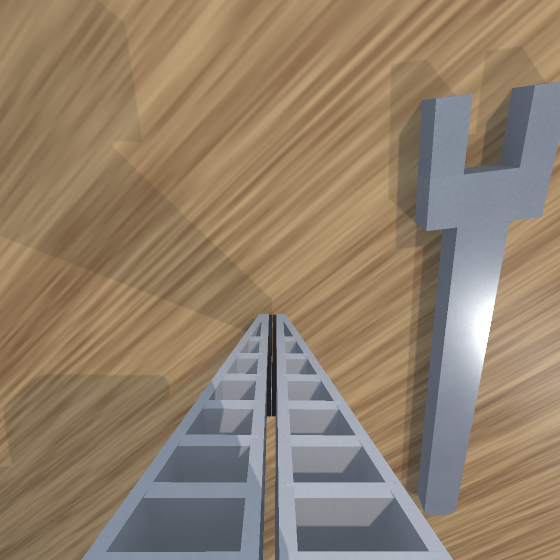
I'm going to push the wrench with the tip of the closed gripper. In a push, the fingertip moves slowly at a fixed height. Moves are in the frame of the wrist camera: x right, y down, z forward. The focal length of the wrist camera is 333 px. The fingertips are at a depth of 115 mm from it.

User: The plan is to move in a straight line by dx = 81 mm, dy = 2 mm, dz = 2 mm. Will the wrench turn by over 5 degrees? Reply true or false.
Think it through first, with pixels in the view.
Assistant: The push goes from (272, 330) to (505, 335).
In the view, it goes mostly right.
The center of mass is at (457, 345).
The push's line passes above the center of mass.
Pushing right, above the center of mass, turns it clockwise.
Answer: true
